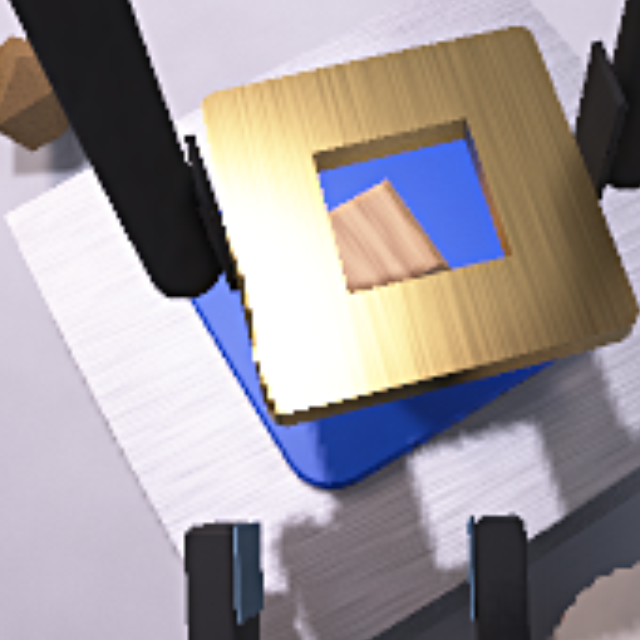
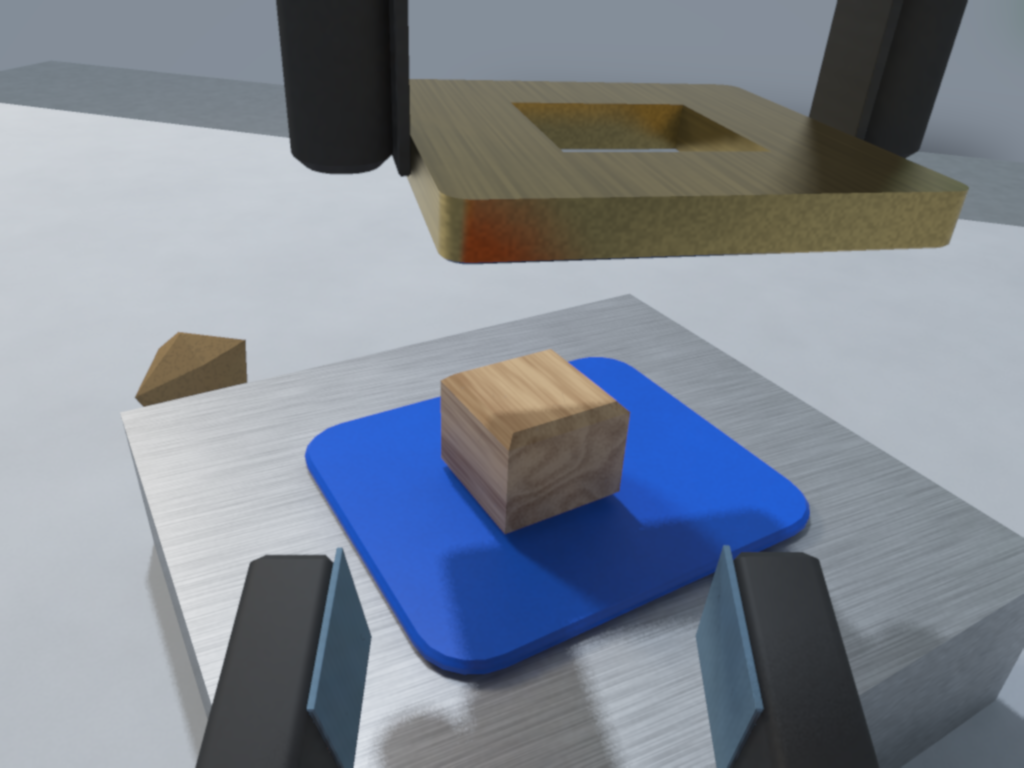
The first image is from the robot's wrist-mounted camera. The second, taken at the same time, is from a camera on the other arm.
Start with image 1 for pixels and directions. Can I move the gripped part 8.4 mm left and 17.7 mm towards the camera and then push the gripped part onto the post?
No. That move goes the wrong way. Twist the gripped part 17 degrees counterclockwise, as seen from its upper end. Move the gripped part 8.4 mm left and 17.7 mm away from the camera. Then slide it straight on.
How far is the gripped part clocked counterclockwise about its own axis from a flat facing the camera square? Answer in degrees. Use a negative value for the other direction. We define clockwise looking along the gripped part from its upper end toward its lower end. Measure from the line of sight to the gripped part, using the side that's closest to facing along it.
14
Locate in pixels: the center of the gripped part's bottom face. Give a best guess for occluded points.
[409, 222]
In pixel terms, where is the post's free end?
[367, 249]
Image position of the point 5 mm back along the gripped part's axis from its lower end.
[409, 207]
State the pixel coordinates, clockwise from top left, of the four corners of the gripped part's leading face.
[204, 116], [526, 45], [637, 337], [272, 431]
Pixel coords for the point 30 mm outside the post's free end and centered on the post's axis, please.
[357, 178]
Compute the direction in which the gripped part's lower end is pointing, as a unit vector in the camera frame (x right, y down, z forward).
[-0.01, 0.49, 0.87]
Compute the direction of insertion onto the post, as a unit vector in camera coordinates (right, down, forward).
[0.01, 0.48, 0.88]
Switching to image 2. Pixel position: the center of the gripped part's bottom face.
[624, 174]
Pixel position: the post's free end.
[533, 387]
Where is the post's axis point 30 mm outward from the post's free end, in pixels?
[543, 231]
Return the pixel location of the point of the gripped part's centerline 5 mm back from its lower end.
[629, 137]
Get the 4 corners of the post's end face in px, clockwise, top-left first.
[453, 374], [551, 348], [616, 400], [513, 432]
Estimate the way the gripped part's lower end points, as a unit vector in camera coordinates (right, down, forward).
[-0.06, 0.86, 0.51]
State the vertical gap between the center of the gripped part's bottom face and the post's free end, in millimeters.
44.8
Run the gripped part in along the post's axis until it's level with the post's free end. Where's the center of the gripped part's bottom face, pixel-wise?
[594, 443]
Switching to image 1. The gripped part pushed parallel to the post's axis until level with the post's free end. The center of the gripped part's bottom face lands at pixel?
[416, 324]
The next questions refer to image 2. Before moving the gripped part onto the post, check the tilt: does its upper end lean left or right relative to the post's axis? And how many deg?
1 degree right
